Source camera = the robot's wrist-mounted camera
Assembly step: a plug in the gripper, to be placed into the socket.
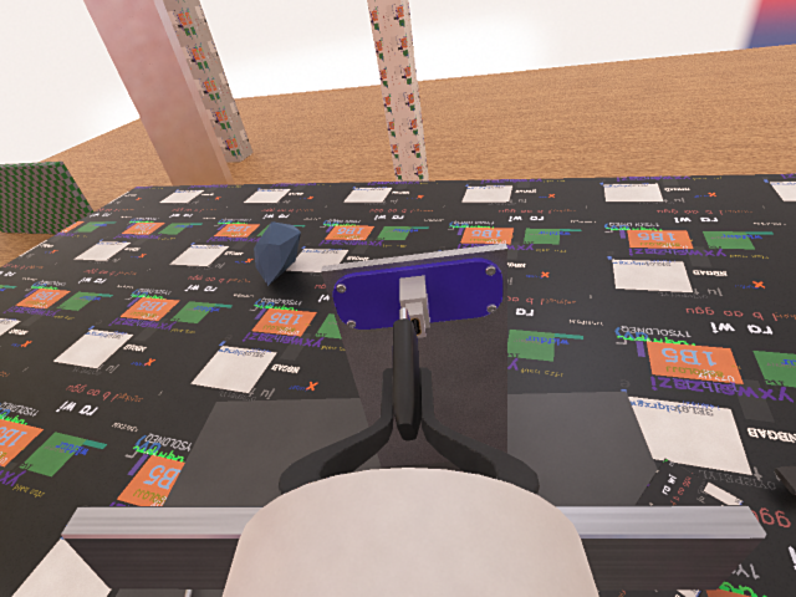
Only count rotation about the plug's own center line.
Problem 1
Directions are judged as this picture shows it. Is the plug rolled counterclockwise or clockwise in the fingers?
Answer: Counterclockwise
